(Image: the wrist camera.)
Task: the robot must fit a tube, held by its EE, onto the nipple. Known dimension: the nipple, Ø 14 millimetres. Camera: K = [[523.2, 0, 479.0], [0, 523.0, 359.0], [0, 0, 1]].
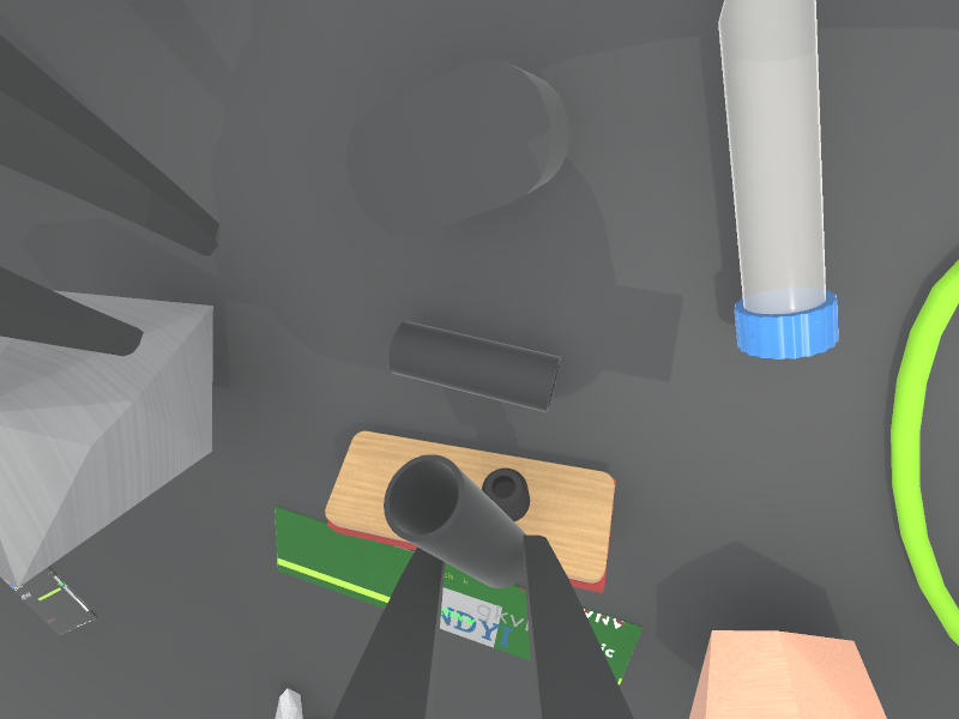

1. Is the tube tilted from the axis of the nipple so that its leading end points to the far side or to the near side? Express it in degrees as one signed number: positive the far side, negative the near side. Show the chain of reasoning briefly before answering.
Leading end at [500, 554]
30 mm back along its center line: [459, 523]
If it were straight, that would be at [485, 522]
The difference has a component of 10.1 px to the far side
At about 4.58 px/mm, that's 10.1 / 4.58 = 2.2 mm
Its rear end leans asin(2.2 / 30) = 4° that way, so its leading end points to the near side
Final answer: -4
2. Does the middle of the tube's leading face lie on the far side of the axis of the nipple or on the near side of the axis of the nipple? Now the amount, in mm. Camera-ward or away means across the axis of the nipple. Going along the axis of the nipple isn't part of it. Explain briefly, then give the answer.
Leading end at [500, 554], nipple at [503, 486]
Gap along the axis ≈ 6.4 mm
Pushed straight on, it lands at [503, 559]
Its miss has a component of 67.2 px to the near side
Scale that way ≈ 3.53 px/mm
Offset = 67.2 / 3.53 = 19.0 mm
Final answer: near side, 19.0 mm
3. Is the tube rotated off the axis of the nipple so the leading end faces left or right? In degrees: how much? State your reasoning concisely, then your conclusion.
Leading end at [500, 554]
30 mm back along its center line: [459, 523]
If it were straight, that would be at [485, 522]
The difference has a component of 24.9 px left
At about 4.65 px/mm, that's 24.9 / 4.65 = 5.4 mm
Its rear end leans asin(5.4 / 30) = 10° that way, so its leading end points right
Final answer: right, 10°
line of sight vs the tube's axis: 21°
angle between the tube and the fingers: 60°
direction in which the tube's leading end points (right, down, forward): [0.33, 0.52, 0.79]
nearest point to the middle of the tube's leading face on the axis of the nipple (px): [501, 479]
